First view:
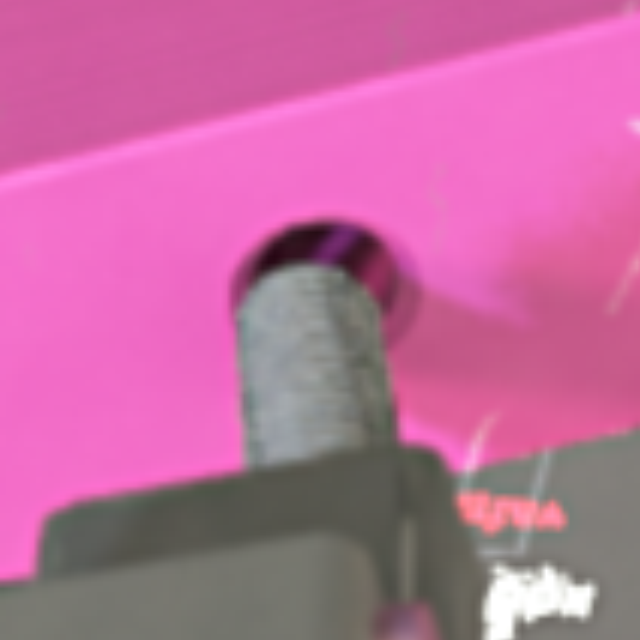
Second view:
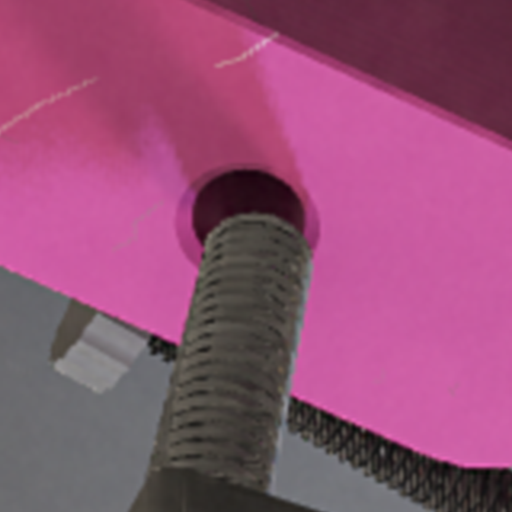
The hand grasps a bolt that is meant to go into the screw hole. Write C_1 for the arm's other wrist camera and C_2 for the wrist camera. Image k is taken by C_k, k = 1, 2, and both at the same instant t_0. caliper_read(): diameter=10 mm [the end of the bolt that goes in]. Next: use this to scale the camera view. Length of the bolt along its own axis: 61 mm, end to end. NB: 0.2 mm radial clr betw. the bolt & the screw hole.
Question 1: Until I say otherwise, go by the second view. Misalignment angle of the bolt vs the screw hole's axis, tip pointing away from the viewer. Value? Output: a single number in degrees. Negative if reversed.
-8

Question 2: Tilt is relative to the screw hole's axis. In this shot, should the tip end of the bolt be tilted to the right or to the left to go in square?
It should be tilted to the left.

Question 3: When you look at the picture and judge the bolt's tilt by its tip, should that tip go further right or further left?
The tip should go further left.

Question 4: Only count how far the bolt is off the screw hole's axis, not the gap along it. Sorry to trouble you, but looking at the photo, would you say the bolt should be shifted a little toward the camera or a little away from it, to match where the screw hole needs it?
toward

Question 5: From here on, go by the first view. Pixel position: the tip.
[306, 328]

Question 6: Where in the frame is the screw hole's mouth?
[325, 295]

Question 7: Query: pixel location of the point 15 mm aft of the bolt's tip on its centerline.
[321, 443]

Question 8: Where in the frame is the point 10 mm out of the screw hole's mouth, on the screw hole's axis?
[341, 385]

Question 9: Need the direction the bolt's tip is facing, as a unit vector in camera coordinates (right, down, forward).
[-0.03, -0.40, 0.92]

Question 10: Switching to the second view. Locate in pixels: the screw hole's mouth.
[247, 226]

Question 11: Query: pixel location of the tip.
[259, 254]

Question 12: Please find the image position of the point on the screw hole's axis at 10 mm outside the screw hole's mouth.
[238, 284]

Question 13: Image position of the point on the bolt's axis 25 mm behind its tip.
[216, 449]

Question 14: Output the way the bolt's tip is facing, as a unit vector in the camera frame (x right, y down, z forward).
[0.22, -0.62, 0.76]

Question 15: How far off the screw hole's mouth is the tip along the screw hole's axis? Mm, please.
3.4 mm

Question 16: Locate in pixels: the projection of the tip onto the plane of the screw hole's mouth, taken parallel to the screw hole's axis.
[262, 235]

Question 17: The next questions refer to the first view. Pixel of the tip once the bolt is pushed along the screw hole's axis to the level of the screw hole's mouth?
[302, 299]
